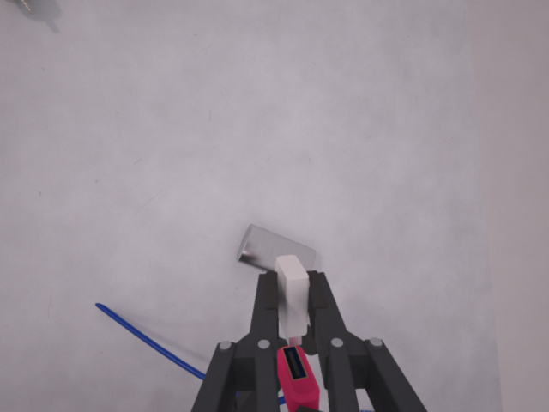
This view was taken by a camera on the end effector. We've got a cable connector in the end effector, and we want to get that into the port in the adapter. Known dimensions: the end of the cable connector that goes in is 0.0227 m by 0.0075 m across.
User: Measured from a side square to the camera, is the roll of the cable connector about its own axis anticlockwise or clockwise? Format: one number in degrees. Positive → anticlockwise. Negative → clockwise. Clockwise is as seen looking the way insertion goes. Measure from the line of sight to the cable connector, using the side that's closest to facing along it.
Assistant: +17
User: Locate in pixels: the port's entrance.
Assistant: [294, 361]
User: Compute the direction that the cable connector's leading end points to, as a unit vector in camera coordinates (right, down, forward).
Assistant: [-0.01, 0.94, 0.34]
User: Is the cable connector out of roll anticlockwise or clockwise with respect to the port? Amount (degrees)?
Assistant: 0°
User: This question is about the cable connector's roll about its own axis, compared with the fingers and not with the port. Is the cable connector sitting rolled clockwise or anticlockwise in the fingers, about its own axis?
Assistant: anticlockwise
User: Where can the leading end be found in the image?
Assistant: [289, 332]
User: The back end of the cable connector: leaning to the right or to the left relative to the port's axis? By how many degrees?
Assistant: right, 1°
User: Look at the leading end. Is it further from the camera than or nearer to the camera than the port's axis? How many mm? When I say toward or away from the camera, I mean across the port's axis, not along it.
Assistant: further, 11.0 mm
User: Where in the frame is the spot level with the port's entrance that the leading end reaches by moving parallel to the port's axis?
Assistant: [289, 347]
